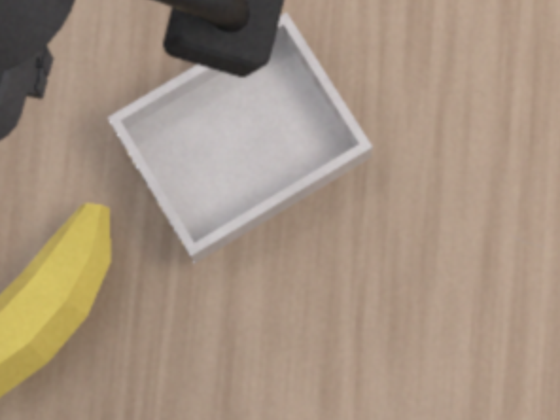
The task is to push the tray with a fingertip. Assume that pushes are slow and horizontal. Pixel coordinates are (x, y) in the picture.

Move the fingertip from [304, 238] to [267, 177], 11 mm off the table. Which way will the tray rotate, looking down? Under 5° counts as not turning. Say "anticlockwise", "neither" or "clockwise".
neither
